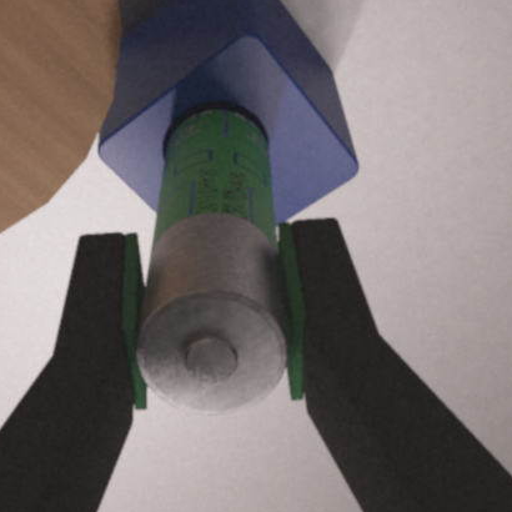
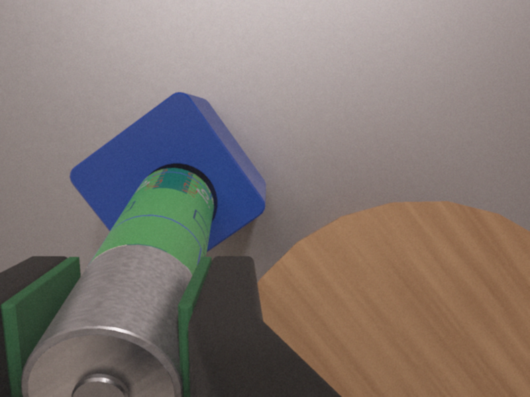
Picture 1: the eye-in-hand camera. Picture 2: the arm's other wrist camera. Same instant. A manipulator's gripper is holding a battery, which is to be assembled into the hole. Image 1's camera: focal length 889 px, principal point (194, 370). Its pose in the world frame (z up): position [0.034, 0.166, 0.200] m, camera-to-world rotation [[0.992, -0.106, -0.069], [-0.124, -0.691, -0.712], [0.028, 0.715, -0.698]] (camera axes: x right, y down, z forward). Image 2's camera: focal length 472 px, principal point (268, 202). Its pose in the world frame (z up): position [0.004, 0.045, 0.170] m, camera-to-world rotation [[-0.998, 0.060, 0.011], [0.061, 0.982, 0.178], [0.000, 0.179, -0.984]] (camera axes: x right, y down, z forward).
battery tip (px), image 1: (217, 160)
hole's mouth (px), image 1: (215, 149)
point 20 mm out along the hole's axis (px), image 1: (220, 207)
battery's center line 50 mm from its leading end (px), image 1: (213, 284)
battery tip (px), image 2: (174, 204)
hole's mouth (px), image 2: (178, 202)
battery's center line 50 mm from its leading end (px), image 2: (134, 309)
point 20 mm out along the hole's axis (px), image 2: (162, 217)
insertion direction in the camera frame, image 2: [0.00, -0.18, 0.98]
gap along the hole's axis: 4 mm
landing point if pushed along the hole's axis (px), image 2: (177, 202)
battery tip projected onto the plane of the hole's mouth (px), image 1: (216, 149)
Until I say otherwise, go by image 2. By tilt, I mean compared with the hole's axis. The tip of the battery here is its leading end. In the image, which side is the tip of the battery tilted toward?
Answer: Left
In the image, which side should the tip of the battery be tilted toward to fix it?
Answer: Right
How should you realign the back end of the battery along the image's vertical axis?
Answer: Tilt it up
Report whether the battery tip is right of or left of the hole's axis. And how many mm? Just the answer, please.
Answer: 0 mm
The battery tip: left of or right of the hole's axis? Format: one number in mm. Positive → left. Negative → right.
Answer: 0
